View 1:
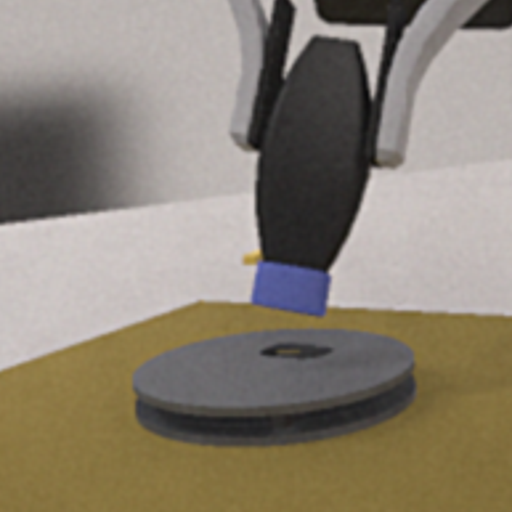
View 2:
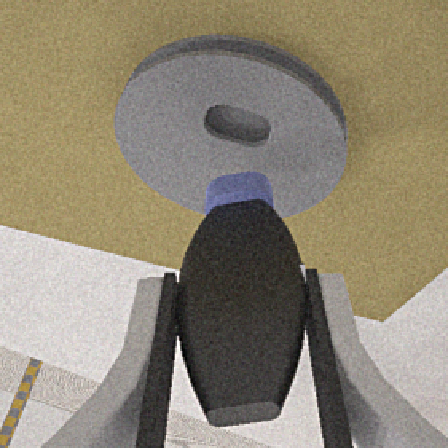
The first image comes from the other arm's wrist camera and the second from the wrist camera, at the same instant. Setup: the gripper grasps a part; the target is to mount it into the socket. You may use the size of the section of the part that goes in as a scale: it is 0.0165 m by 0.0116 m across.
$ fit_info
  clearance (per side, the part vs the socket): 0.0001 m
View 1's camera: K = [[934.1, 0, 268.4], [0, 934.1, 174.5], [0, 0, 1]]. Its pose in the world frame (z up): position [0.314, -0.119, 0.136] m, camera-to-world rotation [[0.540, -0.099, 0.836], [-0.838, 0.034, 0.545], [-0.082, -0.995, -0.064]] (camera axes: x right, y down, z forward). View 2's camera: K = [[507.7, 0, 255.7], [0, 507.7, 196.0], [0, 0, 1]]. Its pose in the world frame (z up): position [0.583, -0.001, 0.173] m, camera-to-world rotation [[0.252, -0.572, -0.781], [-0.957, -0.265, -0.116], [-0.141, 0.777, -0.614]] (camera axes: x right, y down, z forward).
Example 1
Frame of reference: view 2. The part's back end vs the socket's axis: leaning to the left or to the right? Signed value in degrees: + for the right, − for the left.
6
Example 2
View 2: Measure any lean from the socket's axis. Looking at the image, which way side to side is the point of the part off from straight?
Left
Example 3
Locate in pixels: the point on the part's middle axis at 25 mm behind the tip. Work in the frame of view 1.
(307, 198)
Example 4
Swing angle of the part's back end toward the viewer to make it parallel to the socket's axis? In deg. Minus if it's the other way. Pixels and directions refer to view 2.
-20
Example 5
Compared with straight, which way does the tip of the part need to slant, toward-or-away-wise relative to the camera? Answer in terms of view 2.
Toward the camera
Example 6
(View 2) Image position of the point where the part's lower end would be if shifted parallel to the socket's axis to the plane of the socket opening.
(246, 157)
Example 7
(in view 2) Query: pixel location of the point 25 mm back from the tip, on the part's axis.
(240, 255)
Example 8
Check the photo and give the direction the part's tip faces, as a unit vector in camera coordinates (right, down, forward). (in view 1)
[-0.18, 0.97, -0.19]
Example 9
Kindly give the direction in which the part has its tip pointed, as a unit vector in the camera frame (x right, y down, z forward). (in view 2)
[-0.04, -0.55, 0.84]
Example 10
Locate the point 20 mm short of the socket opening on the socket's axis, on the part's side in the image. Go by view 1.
(289, 264)
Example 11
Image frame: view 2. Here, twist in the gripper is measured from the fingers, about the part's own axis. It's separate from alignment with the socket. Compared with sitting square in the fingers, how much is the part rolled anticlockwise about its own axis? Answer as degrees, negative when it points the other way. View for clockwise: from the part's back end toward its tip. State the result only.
10
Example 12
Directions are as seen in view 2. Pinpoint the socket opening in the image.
(237, 127)
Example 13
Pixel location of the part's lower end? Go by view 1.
(287, 310)
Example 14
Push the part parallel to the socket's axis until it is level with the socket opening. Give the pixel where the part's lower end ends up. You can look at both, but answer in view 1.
(291, 363)
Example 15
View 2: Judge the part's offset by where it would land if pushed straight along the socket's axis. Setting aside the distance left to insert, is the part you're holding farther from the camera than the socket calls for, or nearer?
Farther
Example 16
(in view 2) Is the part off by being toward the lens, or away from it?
Away from the lens, 10.4 mm.
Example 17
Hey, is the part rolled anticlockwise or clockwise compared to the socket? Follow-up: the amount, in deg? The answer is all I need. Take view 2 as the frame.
26° anticlockwise
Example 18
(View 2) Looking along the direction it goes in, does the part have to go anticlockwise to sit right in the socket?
No
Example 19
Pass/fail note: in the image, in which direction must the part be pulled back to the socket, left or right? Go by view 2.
Left
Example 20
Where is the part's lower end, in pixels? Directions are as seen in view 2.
(239, 192)
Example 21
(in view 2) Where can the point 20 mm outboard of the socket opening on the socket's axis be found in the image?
(223, 188)
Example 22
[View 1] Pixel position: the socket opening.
(296, 350)
